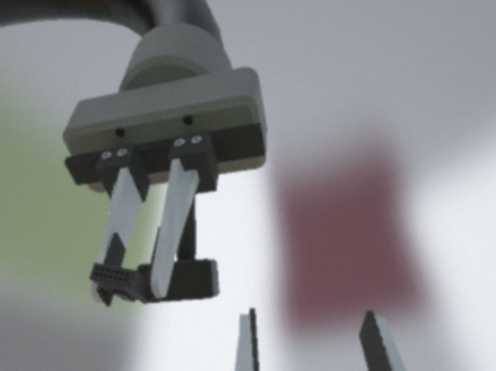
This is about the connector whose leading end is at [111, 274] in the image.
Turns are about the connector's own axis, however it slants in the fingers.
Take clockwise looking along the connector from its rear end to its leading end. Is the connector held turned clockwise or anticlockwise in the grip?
anticlockwise

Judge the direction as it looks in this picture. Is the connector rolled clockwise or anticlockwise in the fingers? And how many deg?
clockwise, 17°

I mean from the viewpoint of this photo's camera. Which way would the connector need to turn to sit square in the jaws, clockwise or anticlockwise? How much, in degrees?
anticlockwise, 17°
